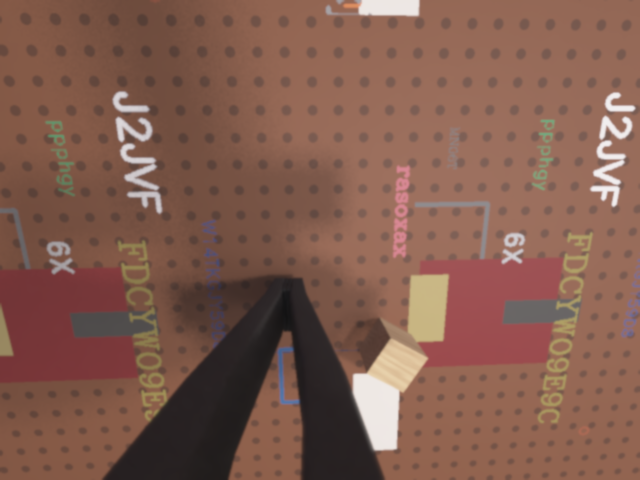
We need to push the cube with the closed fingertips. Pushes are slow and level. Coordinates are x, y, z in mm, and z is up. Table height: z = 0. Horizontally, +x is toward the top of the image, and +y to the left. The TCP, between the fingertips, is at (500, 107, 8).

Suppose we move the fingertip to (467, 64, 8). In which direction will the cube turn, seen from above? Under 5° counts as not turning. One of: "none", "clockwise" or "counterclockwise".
counterclockwise
